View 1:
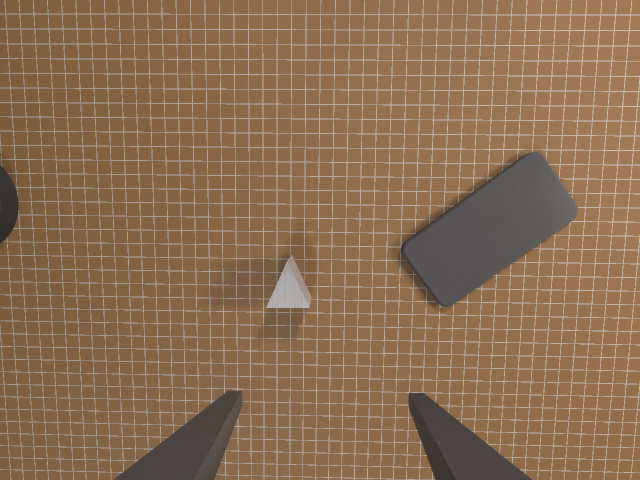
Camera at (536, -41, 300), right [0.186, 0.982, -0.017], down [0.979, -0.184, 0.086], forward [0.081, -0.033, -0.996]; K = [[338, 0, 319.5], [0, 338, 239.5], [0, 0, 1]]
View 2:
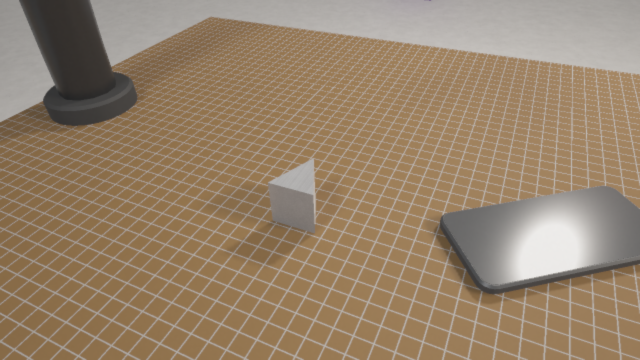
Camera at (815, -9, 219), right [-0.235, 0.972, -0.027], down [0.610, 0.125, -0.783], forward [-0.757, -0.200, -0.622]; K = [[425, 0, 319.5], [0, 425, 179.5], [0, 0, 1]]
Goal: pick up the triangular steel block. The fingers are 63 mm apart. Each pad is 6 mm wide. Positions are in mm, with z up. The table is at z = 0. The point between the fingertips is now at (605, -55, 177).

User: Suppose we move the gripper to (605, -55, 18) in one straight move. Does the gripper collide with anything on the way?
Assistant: Yes.

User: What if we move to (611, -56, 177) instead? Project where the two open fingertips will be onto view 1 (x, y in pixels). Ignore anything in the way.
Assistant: (242, 412) and (407, 414)

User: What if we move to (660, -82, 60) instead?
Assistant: (261, 385) and (346, 386)
